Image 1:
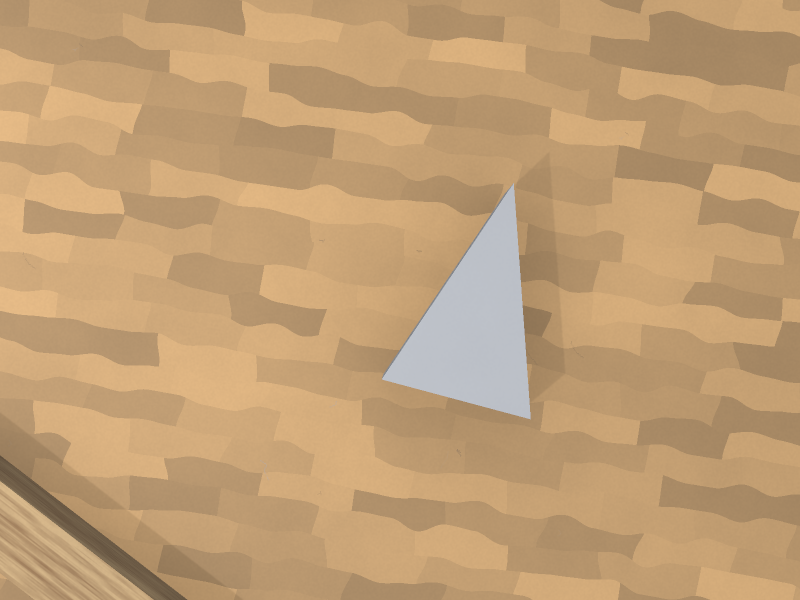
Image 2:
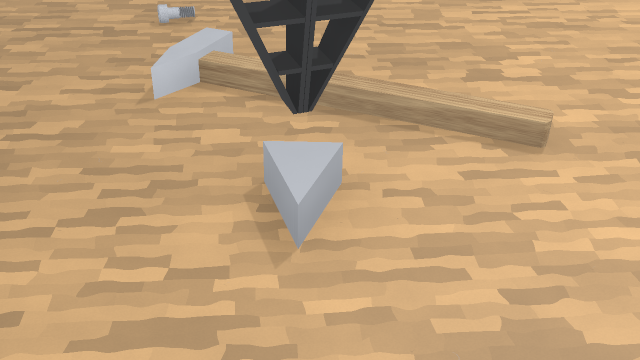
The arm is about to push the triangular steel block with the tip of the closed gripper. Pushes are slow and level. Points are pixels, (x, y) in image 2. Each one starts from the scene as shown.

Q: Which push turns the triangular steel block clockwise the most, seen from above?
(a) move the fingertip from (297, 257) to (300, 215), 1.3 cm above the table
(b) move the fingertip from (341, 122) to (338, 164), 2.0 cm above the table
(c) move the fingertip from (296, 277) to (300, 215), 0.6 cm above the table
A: (b)

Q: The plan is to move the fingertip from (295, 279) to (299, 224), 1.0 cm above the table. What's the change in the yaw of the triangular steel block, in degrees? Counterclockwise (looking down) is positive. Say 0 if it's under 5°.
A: 0

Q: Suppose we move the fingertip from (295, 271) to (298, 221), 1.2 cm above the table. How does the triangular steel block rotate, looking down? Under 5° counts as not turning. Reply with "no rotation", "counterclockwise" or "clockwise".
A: no rotation

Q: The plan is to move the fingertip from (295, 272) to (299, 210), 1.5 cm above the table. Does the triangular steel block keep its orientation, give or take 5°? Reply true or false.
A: true
